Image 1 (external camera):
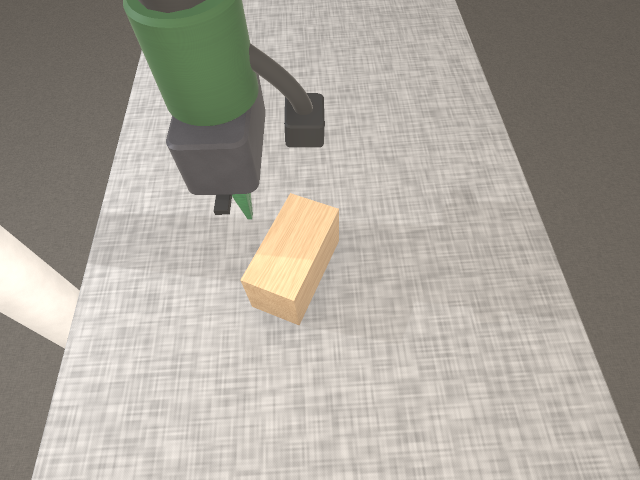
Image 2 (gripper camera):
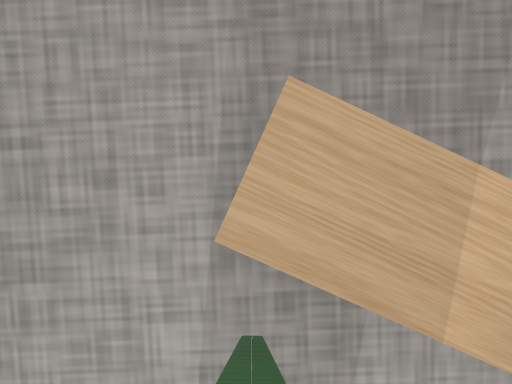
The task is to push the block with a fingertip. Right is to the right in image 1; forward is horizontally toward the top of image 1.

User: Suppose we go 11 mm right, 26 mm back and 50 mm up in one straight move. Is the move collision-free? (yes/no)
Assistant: yes
